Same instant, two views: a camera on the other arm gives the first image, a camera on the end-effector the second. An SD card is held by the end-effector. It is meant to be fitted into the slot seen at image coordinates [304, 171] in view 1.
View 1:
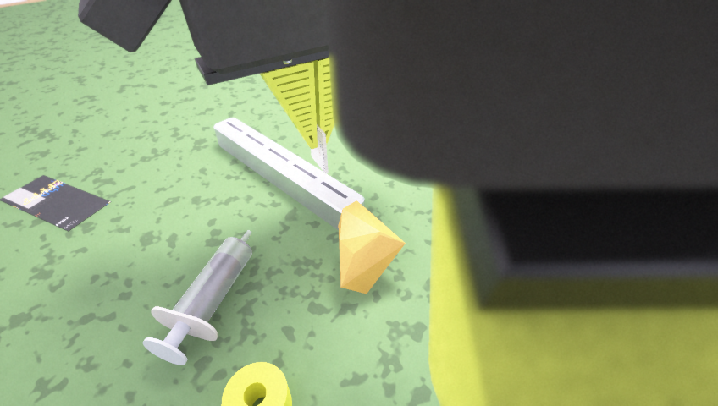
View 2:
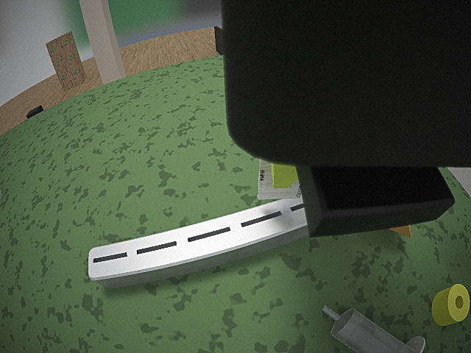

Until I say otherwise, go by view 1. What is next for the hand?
Twist the SD card 18° anticlockwise, as seen from its rear end. Move the SD card 11 mm to the left and 6 mm further from the camera. Then guide it straight in.
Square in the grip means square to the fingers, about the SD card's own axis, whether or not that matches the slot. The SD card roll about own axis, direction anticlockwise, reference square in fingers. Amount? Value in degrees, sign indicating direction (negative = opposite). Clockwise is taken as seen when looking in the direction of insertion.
0
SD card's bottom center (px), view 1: (319,164)
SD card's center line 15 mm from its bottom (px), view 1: (318,147)
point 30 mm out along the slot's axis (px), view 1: (300,136)
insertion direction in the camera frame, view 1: [0.00, 0.74, 0.67]
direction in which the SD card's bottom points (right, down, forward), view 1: [0.00, 0.74, 0.67]
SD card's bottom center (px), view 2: (278,197)
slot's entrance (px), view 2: (261,219)
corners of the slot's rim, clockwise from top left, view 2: (240,223), (280,210), (282,214), (241,227)
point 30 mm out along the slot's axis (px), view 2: (265,187)
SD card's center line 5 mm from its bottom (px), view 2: (279,192)
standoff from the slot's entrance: 9 mm
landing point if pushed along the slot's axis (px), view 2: (277,206)
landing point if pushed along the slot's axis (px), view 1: (320,174)
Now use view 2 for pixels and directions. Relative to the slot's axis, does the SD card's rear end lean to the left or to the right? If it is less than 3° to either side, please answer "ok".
ok
